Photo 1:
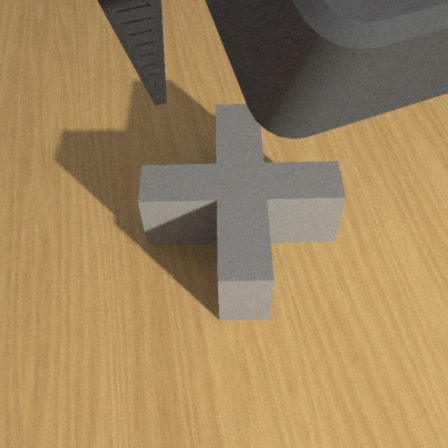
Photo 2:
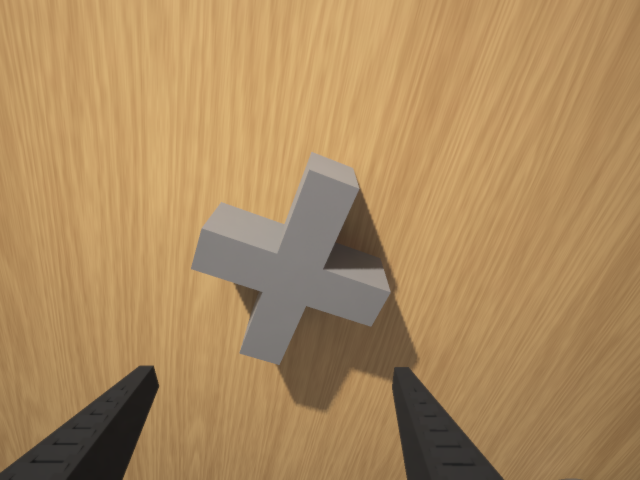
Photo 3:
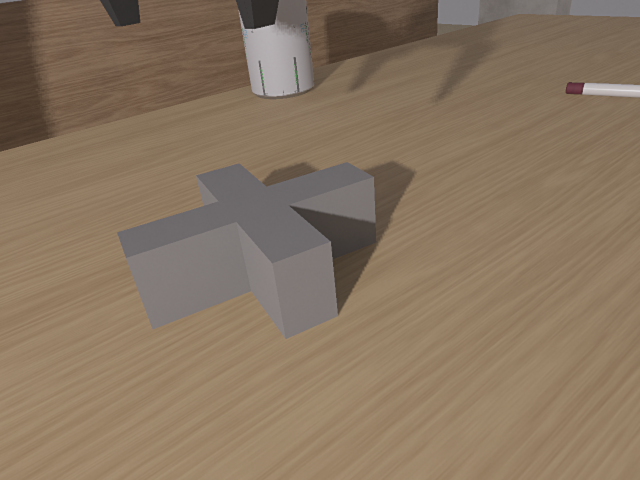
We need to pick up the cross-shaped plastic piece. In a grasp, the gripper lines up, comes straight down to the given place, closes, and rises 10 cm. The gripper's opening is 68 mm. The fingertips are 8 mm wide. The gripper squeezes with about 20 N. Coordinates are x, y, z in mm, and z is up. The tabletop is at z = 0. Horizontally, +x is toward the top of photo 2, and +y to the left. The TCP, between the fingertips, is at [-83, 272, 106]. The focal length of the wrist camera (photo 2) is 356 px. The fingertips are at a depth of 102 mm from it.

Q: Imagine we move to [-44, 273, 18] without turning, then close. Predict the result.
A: It's held firmly, and lifts cleanly.

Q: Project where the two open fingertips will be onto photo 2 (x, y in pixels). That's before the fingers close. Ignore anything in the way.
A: [217, 163] and [364, 164]

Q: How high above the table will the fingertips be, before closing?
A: 18 mm
